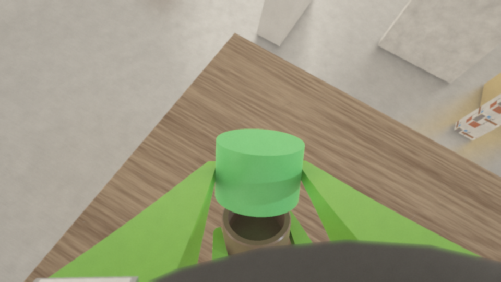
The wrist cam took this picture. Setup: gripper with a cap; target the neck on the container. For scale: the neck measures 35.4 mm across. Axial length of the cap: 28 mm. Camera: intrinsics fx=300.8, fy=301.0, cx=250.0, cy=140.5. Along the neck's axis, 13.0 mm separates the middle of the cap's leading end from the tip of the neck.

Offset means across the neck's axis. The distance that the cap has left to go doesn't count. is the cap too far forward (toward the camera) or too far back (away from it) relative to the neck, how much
too far back, 2.4 mm
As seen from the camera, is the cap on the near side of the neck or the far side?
far
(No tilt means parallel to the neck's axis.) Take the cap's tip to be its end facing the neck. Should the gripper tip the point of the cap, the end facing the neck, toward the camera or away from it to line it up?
Away from it
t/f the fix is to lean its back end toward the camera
true
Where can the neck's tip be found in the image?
[256, 216]
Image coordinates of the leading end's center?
[256, 194]
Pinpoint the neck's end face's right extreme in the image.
[289, 217]
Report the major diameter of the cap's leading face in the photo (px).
83
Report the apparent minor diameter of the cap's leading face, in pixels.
39
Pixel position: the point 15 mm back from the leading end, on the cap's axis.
[258, 166]
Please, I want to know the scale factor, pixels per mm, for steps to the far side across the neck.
1.6
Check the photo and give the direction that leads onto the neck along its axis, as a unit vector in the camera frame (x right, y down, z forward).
[-0.01, 0.80, 0.60]
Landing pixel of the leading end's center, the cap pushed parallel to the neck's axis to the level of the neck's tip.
[256, 212]
